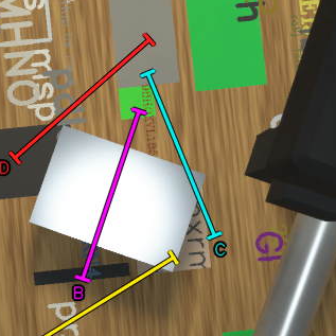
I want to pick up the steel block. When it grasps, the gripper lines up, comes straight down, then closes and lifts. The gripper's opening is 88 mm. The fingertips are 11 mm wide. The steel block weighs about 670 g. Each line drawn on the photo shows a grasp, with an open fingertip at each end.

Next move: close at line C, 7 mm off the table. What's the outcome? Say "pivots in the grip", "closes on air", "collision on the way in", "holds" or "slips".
slips
